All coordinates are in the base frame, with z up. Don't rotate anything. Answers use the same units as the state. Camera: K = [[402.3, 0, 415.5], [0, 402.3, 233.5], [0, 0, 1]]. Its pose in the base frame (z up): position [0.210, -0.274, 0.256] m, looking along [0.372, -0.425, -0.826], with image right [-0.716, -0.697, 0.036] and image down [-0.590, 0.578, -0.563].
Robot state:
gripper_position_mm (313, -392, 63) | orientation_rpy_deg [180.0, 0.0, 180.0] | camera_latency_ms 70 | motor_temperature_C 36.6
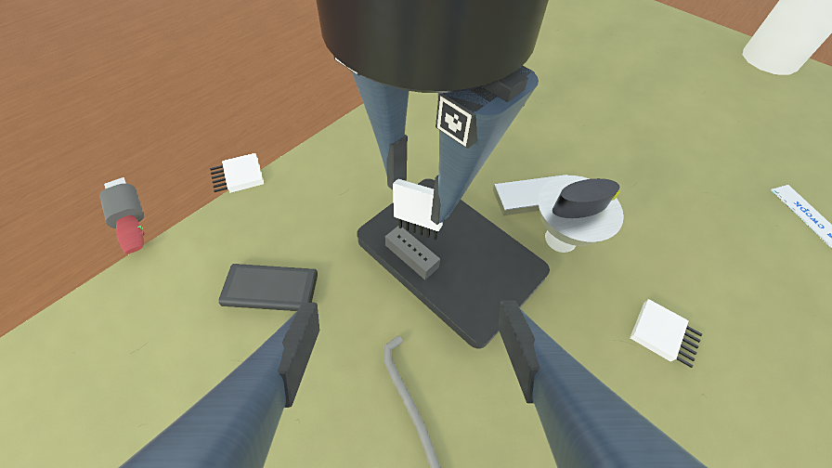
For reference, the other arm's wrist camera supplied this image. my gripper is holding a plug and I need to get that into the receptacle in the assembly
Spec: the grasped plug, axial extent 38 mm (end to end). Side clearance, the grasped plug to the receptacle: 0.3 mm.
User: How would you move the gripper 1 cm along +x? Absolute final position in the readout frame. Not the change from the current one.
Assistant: (323, -392, 63)
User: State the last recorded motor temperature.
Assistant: 36.6 C
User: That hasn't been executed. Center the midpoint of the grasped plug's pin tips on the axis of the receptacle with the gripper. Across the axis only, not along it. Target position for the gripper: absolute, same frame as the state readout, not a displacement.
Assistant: (313, -388, 63)
